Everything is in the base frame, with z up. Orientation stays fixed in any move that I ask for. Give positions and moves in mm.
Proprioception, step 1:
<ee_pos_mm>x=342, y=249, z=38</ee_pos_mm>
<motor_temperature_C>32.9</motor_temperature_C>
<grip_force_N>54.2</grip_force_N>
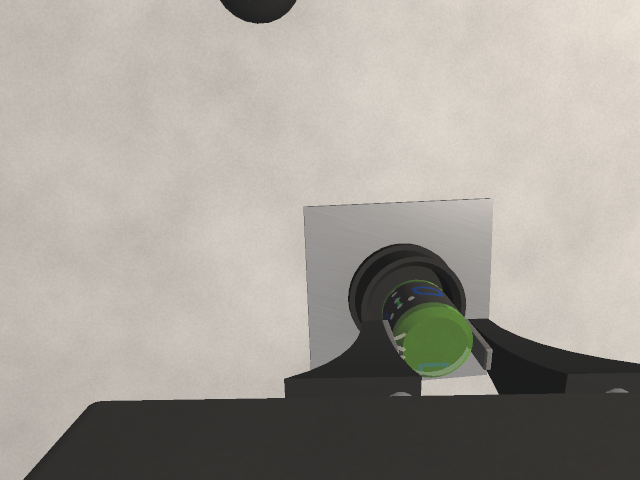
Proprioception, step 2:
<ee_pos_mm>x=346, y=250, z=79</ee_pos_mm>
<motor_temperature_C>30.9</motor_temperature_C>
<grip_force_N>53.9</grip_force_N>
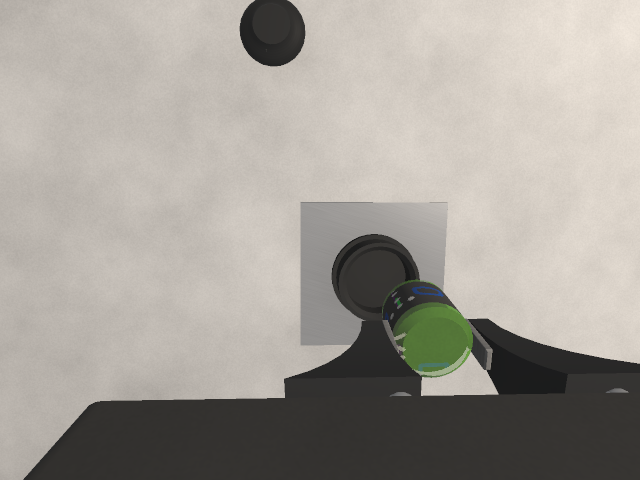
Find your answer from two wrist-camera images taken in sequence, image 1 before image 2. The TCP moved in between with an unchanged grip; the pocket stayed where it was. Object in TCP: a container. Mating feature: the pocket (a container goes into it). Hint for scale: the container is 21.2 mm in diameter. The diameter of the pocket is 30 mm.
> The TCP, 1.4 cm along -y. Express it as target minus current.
x=0, y=-14, z=0
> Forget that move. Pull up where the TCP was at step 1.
x=342, y=249, z=38
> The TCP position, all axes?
x=346, y=250, z=79
